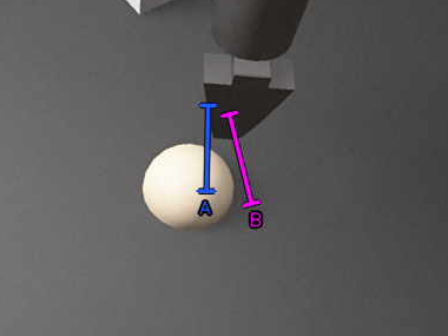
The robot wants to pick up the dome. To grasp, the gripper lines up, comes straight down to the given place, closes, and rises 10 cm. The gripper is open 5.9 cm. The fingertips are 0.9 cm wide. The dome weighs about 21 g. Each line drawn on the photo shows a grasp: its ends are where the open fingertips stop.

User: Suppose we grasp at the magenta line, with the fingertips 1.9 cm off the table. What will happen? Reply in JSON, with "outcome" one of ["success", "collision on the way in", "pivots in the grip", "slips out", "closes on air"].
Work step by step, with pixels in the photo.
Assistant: Open fingertips: (229, 114) and (251, 203)
Way in: clear.
Between the pads: nothing. They close 0.5 cm to the side of it.
Answer: {"outcome": "closes on air"}
